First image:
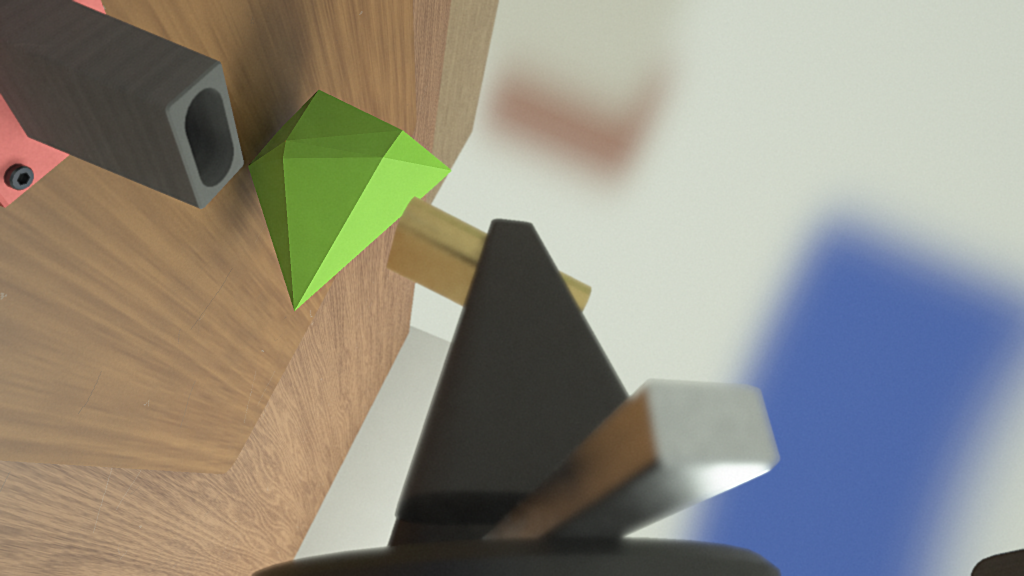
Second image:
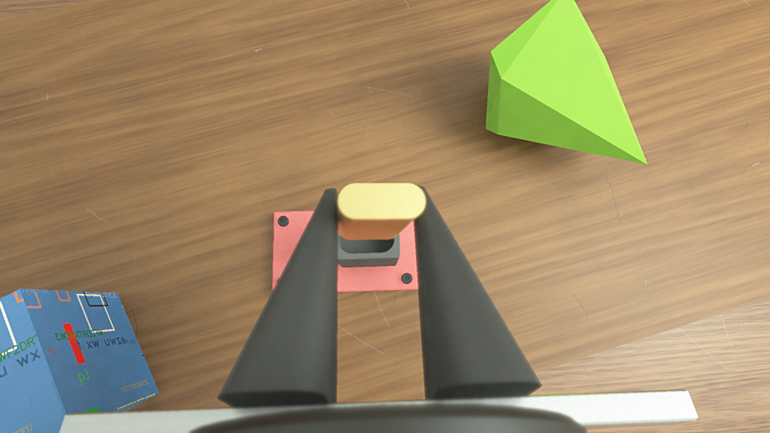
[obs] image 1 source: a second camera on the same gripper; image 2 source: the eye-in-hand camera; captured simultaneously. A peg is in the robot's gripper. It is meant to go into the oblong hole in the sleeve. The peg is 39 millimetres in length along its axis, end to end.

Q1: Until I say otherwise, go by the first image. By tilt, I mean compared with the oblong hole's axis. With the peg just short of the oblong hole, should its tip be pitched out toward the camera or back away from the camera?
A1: Back away from the camera

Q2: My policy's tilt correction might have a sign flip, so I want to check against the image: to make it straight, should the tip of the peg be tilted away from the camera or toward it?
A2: The tip should be tilted away from the camera.

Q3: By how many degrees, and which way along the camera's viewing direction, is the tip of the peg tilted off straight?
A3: 4° toward the camera

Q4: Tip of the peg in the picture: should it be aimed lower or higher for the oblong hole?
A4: lower

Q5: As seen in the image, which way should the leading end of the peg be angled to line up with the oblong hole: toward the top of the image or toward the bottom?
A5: bottom

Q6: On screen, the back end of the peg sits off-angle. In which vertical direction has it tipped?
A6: Down

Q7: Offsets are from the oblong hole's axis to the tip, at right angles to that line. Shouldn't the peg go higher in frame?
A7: Yes

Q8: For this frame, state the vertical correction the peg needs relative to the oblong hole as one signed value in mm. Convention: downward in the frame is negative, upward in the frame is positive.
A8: +2.9 mm

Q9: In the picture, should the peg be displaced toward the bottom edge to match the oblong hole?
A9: No
